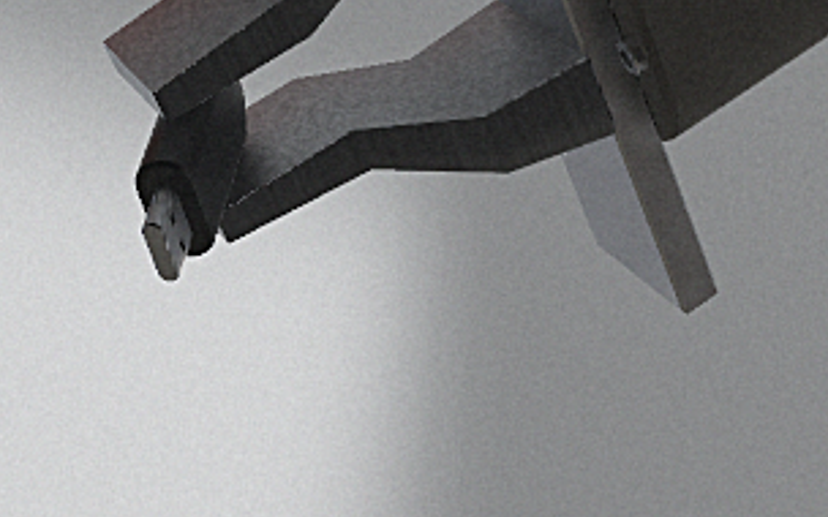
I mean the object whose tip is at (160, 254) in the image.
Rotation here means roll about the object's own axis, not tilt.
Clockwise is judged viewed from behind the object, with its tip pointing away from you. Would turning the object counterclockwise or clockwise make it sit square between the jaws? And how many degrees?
Clockwise, 6°

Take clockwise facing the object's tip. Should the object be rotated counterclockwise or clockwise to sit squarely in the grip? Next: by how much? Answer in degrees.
Counterclockwise, 6°

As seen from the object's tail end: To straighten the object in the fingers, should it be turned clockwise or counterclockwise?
Clockwise
